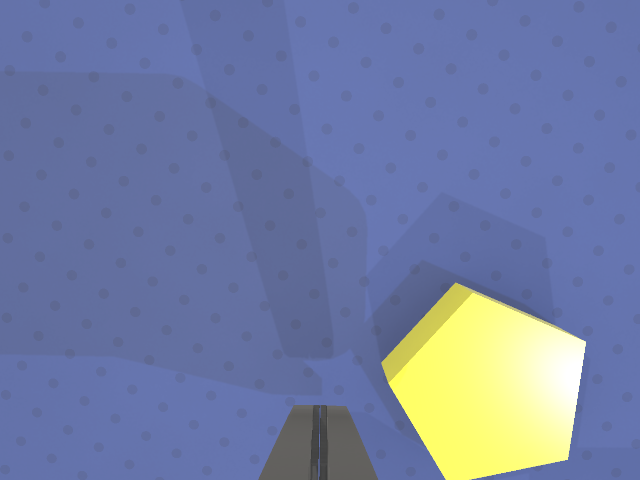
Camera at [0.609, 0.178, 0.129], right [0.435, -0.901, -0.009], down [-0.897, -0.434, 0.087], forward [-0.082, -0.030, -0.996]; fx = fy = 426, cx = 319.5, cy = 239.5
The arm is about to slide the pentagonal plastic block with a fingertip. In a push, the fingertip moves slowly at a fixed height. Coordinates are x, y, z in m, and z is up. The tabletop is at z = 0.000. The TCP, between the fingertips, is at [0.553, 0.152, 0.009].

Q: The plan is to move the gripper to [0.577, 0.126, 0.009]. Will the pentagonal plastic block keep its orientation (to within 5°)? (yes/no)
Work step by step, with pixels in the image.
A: The push goes from [320, 412] to [434, 378].
In the image, it goes mostly right.
The center of mass is at [482, 381].
The push's line passes above the center of mass.
Pushing right, above the center of mass, turns it clockwise.
Answer: no
